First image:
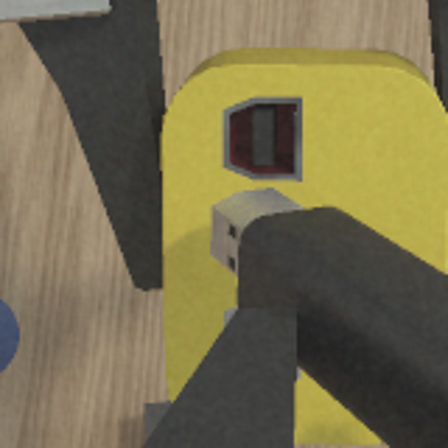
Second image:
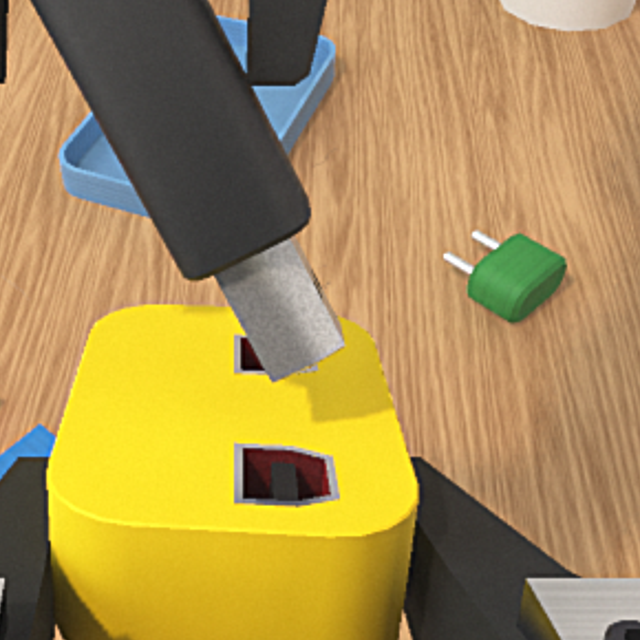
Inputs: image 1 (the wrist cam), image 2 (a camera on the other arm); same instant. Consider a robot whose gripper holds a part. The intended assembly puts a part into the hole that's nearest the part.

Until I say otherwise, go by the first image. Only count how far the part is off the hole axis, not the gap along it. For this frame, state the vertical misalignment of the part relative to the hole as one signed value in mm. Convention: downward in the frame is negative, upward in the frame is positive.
-8 mm

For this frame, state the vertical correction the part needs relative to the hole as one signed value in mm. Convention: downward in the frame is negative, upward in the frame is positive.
+8 mm

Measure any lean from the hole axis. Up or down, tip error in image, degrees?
Up 5°

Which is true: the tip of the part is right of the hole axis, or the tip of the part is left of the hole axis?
left

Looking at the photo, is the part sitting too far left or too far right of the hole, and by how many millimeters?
Too far left, 2 mm

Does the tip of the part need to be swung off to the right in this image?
Yes.

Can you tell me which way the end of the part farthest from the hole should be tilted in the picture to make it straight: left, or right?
Left
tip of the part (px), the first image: x=240, y=225
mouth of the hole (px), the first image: x=262, y=139
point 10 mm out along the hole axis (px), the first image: x=257, y=157
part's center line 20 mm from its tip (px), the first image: x=330, y=291
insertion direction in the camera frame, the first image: [0.02, -0.19, 0.98]
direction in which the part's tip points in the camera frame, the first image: [-0.48, -0.26, 0.84]
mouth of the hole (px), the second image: x=285, y=474
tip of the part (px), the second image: x=307, y=352
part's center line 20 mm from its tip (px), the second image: x=208, y=164
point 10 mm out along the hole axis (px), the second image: x=292, y=376
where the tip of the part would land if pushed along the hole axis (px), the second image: x=301, y=430
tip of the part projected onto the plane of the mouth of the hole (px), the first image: x=245, y=206
